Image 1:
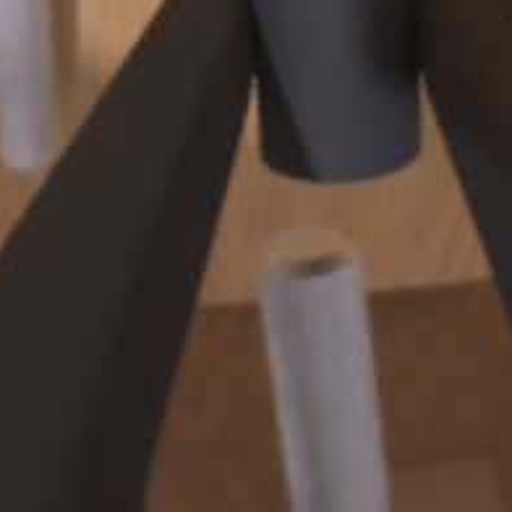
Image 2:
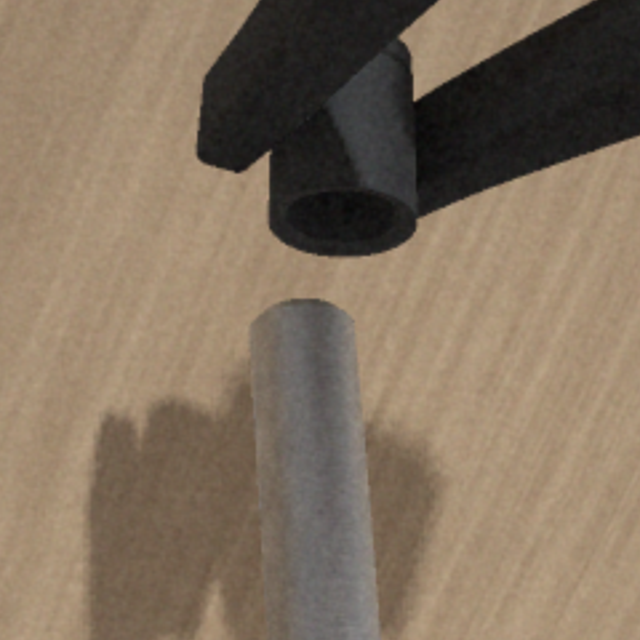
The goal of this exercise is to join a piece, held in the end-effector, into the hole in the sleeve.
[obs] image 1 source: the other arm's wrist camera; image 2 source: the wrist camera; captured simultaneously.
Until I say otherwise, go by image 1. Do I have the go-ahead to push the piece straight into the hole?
Not yet. Swing the piece's tail end 4° to the left and 3° further from the camera, pivoting on its tip. Move the piece 5.6 mm to the right and 2.4 mm nearer to the camera. Then push it straight in.
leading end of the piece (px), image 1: [305, 242]
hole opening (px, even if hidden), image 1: [340, 148]
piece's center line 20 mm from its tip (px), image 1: [321, 358]
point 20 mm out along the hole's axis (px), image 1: [346, 273]
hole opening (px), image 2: [342, 223]
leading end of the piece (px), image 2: [300, 314]
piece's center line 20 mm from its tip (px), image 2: [310, 443]
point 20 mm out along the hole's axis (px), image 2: [342, 343]
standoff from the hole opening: 15.9 mm
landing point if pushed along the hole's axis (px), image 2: [302, 220]
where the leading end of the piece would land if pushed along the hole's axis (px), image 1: [299, 143]

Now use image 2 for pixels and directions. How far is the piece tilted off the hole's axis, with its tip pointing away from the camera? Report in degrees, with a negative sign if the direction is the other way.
0

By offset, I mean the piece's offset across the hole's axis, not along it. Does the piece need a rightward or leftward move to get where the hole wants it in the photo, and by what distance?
Rightward, 6.1 mm

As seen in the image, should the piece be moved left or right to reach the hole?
Right
